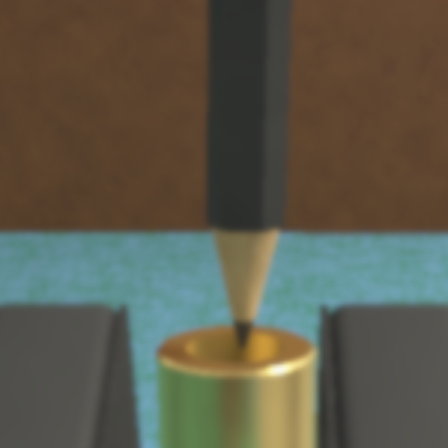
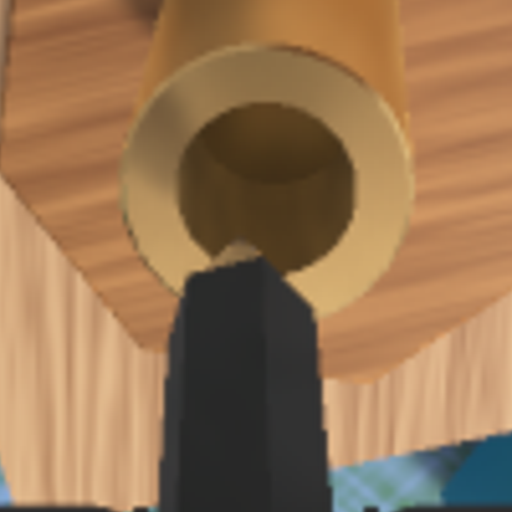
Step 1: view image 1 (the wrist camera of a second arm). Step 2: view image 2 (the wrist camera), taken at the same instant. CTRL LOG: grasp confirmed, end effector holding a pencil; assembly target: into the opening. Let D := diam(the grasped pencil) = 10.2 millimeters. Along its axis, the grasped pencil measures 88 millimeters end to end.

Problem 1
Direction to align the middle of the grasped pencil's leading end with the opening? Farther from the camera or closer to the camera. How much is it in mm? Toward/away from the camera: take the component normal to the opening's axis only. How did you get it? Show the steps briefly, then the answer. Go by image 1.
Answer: Image 1: leading end at (242, 347), opening at (235, 347)
Image 2: leading end at (239, 245), opening at (266, 191)
Let g be the gap along the axis, d the offset away from image 1's camera, and s the offset to the right in image 1
s ≈ 0.9 mm
In image 1 it looks -0.1 mm out along the axis: 0.95 g + 0.31 d = -0.1
In image 2 it looks 4.0 mm out along the axis: 0.32 g - 0.78 d + 0.54 s = 4.0
Solving: g = 1.2 mm, d = -4.0 mm
Answer: Farther, 4.0 mm
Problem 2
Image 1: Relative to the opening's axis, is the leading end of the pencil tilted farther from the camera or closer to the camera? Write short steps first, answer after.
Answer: If it were straight, the pencil would be seen about 72° from end-on
It's seen about 74° from end-on
Its back end leans 74 - 72 = 2° farther from the camera, so its leading end points closer to the camera
Answer: Closer
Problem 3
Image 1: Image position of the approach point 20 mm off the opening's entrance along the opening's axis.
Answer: (234, 199)
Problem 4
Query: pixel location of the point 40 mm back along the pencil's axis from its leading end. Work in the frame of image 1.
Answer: (249, 30)
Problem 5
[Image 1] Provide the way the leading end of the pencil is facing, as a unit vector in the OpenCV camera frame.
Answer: [-0.02, 0.96, 0.29]
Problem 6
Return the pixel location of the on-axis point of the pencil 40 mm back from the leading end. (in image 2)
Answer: (242, 479)
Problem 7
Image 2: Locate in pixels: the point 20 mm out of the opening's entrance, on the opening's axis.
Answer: (257, 289)
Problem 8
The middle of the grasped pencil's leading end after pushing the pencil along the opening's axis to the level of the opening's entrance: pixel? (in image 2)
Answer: (240, 239)
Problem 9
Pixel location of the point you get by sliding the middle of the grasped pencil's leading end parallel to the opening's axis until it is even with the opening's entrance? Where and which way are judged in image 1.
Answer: (242, 356)
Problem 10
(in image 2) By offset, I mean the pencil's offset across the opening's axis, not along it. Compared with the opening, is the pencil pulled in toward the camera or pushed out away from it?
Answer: Pushed out
